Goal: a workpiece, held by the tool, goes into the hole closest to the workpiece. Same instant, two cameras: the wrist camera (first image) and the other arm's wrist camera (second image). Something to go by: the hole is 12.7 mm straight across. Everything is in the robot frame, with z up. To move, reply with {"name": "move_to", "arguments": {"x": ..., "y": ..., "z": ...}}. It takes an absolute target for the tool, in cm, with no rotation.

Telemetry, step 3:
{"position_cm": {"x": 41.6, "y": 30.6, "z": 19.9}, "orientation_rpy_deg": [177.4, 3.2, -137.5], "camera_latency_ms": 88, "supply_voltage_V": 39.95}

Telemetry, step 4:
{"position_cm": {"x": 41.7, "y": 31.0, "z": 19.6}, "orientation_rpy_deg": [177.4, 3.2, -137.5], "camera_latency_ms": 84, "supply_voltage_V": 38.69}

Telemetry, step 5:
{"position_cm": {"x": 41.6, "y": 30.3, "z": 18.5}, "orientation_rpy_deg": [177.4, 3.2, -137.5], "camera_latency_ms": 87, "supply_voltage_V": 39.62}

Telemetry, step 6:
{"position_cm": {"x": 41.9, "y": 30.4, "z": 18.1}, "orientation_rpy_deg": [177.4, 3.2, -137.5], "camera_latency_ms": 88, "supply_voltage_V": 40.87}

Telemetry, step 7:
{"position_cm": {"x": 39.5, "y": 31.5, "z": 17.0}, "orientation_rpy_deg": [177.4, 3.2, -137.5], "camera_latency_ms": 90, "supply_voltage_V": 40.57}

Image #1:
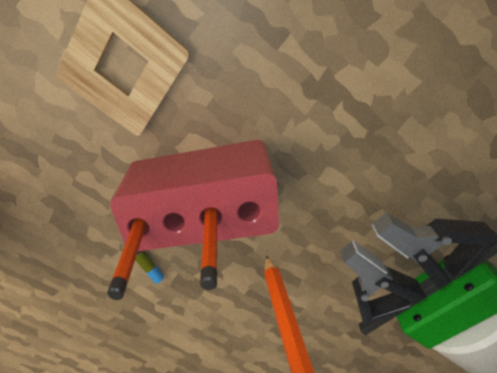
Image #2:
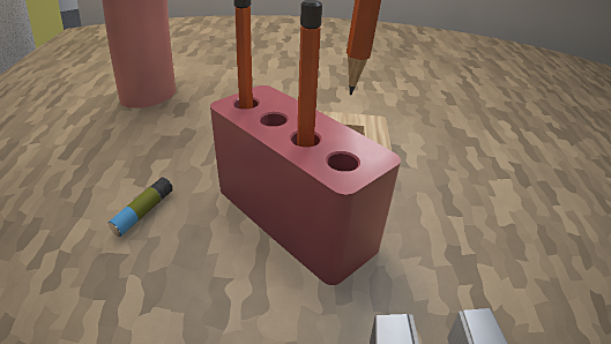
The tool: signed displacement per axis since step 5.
{"x": -2.1, "y": 1.2, "z": -1.5}
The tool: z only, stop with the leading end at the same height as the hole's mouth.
{"name": "move_to", "arguments": {"x": 39.5, "y": 31.5, "z": 13.6}}
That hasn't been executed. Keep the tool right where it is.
{"name": "move_to", "arguments": {"x": 39.5, "y": 31.5, "z": 17.0}}
